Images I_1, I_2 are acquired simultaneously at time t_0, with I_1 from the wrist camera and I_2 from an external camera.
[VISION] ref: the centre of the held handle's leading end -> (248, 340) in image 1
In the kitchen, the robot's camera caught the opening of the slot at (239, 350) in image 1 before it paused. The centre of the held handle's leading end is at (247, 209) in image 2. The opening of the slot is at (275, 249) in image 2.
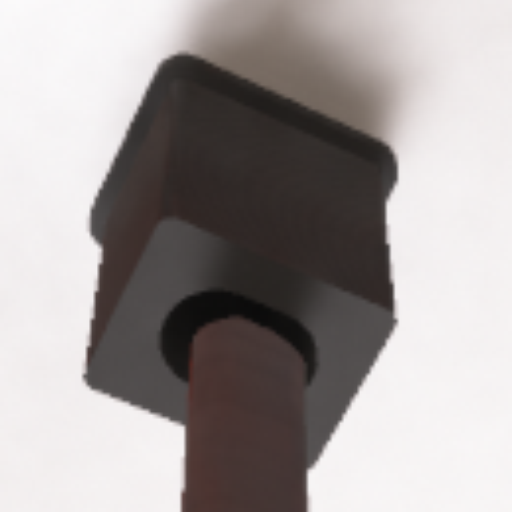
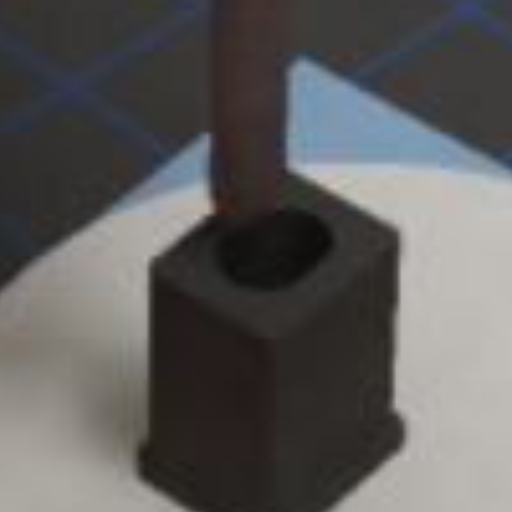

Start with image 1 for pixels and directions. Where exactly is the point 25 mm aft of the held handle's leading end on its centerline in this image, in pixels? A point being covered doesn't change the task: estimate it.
(246, 473)
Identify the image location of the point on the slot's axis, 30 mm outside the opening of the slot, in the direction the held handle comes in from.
(235, 509)
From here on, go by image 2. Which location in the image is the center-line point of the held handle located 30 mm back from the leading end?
(250, 34)
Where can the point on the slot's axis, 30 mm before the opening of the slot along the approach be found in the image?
(279, 76)
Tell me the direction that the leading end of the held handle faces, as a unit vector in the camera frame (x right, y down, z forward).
[0.02, 0.70, 0.71]
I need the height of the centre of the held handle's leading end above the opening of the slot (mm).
5.3 mm
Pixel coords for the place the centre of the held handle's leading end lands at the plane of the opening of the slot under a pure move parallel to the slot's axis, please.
(246, 238)
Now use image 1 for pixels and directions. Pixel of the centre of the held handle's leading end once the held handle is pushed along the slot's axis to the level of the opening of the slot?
(248, 315)
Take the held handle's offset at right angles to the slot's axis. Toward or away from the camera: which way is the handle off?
Toward the camera
